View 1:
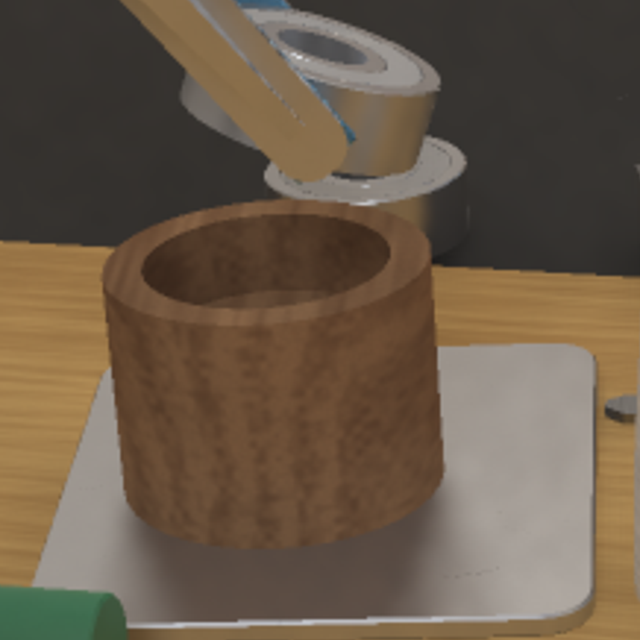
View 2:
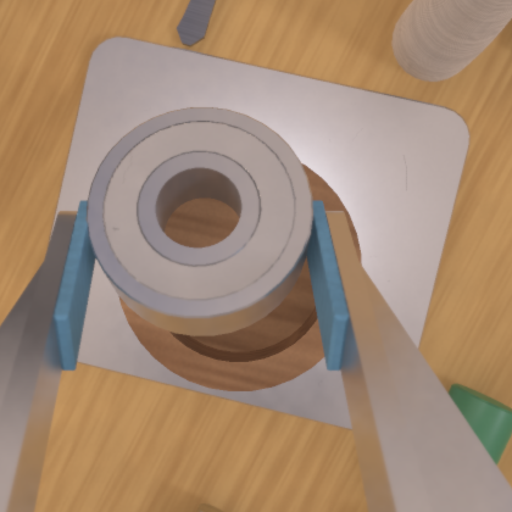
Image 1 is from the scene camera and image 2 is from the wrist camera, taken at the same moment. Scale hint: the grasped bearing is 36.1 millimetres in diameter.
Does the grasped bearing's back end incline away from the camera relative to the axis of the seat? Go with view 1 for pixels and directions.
Yes
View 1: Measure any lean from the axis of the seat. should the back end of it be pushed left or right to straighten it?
left
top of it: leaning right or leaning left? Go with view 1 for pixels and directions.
right
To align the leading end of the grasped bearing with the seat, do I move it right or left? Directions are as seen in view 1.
Left
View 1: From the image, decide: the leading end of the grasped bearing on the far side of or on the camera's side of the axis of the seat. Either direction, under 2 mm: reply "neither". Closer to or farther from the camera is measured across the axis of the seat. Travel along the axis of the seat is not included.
Far side
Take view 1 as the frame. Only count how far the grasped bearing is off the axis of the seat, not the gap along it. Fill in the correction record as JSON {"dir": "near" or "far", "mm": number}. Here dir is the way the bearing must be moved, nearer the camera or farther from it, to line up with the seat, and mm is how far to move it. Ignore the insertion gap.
{"dir": "near", "mm": 6.3}
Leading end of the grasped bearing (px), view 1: [298, 127]
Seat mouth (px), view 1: [265, 259]
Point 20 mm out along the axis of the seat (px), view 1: [255, 131]
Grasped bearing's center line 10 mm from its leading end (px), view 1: [317, 63]
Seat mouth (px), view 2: [237, 269]
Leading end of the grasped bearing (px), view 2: [203, 234]
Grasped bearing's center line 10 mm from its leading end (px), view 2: [199, 213]
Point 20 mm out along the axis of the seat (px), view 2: [235, 275]
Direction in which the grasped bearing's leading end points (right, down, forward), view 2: [0.07, 0.32, 0.94]
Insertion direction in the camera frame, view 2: [0.07, -0.03, 1.00]
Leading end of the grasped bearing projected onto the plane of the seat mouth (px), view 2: [209, 233]
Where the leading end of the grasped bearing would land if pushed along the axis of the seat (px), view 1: [307, 240]
